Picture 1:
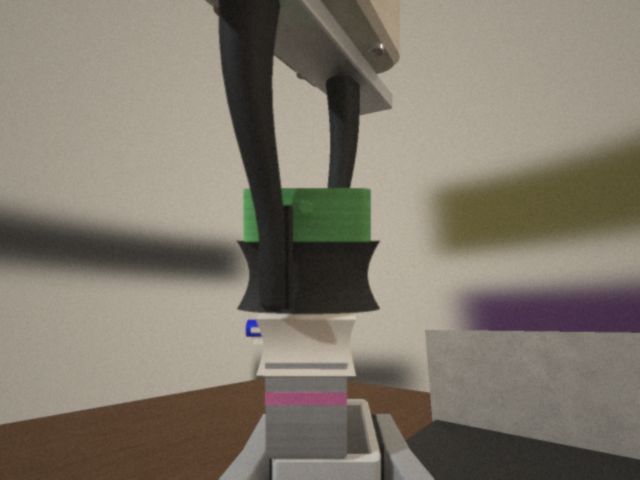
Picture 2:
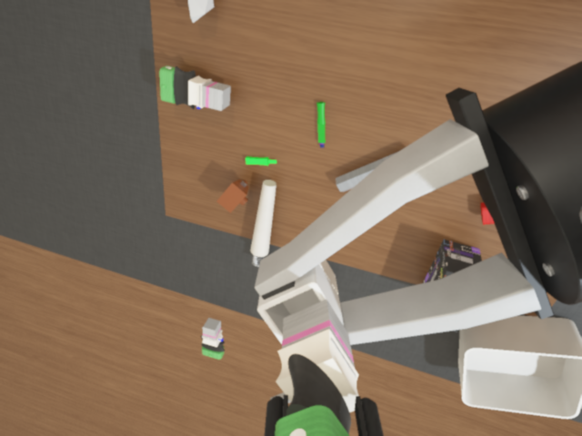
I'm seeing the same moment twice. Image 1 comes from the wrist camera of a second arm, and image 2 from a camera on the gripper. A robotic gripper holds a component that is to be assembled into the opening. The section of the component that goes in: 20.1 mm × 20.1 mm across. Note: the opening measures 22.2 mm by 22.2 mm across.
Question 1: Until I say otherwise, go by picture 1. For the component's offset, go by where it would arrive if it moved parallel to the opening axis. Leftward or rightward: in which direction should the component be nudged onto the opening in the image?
Rightward
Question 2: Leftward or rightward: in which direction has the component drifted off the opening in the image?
Leftward
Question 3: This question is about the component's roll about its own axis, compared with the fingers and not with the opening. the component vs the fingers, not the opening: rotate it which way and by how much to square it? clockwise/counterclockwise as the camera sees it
clockwise, 30°
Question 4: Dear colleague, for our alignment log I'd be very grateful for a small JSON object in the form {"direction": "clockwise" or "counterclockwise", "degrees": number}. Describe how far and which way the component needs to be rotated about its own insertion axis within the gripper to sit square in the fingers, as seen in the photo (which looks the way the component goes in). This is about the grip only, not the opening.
{"direction": "clockwise", "degrees": 30}
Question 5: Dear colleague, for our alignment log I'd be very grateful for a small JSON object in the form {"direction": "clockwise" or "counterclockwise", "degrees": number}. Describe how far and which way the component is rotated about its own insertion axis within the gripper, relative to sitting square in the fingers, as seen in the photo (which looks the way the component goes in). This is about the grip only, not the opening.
{"direction": "counterclockwise", "degrees": 30}
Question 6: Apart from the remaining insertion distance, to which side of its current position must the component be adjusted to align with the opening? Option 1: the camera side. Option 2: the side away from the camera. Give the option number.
2
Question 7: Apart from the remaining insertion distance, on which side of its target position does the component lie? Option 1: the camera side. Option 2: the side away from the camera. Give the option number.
1
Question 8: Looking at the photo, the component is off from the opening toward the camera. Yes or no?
Yes
